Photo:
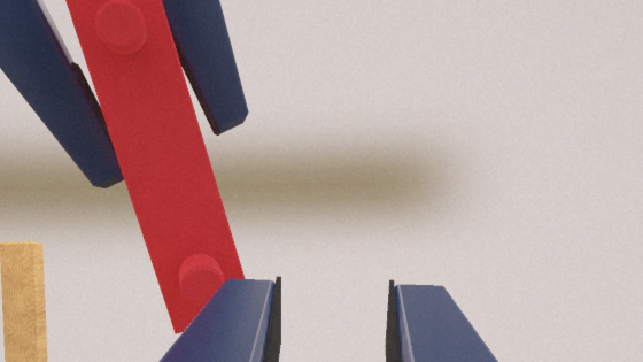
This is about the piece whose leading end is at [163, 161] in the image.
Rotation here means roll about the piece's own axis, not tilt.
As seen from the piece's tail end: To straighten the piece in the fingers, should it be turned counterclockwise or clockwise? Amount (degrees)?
9° clockwise

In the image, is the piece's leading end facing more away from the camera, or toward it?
Toward

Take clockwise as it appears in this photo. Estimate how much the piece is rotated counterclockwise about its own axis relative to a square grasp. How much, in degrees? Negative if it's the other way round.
-9
